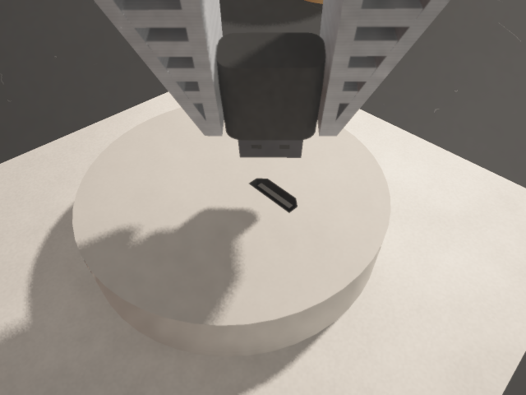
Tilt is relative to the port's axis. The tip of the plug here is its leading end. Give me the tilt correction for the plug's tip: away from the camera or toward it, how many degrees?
Toward the camera, 14°
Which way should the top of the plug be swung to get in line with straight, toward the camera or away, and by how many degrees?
Away from the camera, 14°
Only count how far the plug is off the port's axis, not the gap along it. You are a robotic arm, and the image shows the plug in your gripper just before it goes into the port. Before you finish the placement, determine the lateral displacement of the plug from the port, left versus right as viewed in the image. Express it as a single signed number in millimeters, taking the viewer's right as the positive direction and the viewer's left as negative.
-1.3 mm
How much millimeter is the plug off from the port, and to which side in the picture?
1.3 mm to the left
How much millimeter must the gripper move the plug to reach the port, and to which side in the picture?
1.3 mm to the right
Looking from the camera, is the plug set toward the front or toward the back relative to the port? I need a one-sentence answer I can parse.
It is set toward the back.
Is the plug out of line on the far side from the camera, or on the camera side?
On the far side from the camera, 1.6 mm.
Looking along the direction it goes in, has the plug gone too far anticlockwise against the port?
Yes
